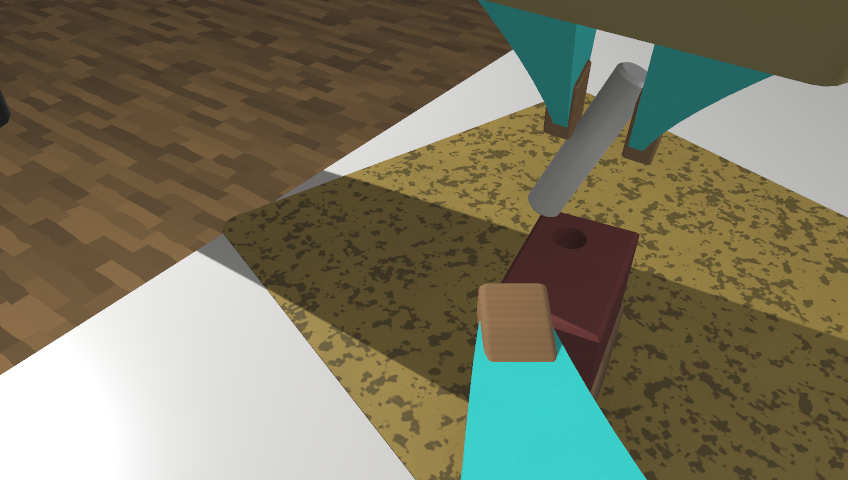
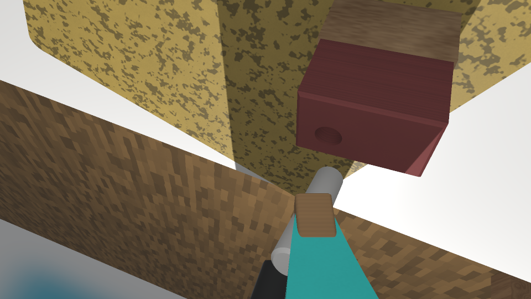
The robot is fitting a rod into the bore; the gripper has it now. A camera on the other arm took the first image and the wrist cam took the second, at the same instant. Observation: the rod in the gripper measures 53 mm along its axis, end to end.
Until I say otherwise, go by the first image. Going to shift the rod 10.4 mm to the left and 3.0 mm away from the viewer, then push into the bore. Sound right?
No. That move goes the wrong way. Swing the rod's tail end 23 degrees to the left, pivoting on its leading end. Shift the rod 10.4 mm to the right and 3.0 mm away from the viewer. Then slide it straight in.
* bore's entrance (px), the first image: (569, 238)
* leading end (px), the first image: (542, 206)
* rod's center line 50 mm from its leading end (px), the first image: (631, 82)
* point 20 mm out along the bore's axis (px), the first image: (577, 189)
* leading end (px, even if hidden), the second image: (330, 177)
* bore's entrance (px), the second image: (328, 136)
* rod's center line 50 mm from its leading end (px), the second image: (290, 257)
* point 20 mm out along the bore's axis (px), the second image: (315, 173)
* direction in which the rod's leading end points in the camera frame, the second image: [0.39, -0.44, 0.81]
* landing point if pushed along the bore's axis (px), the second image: (337, 152)
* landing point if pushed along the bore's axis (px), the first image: (537, 238)
